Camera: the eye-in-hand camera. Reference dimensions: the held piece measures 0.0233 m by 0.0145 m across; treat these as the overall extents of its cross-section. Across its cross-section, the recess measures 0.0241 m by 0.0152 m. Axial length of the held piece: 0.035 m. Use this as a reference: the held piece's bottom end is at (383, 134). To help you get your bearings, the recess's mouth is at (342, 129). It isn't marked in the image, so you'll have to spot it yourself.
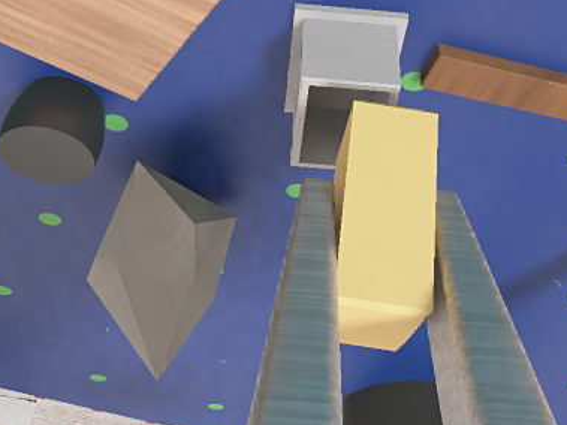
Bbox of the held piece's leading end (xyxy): [342, 99, 431, 164]
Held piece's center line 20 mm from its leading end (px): (376, 239)
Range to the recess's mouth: 14.8 cm
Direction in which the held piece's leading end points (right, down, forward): [0.12, -0.81, 0.57]
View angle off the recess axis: 51.2°
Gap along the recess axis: 6.5 mm
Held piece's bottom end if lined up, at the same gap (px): (342, 156)
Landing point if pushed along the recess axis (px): (382, 107)
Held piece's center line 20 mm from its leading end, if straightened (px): (388, 230)
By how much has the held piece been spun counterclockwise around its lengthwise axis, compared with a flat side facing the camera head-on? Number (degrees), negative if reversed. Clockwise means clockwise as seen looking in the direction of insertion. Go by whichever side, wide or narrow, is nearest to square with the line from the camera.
-8.4
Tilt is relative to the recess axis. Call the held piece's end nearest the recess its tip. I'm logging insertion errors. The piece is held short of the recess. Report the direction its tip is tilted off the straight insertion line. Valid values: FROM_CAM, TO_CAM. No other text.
TO_CAM
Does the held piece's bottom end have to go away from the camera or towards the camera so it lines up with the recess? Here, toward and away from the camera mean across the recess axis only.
Away
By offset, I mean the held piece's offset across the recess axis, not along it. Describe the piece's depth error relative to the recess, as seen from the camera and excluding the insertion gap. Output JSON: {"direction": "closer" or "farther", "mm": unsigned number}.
{"direction": "closer", "mm": 6.5}
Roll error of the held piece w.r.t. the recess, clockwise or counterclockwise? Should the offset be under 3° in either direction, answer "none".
none
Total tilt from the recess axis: 11.4°
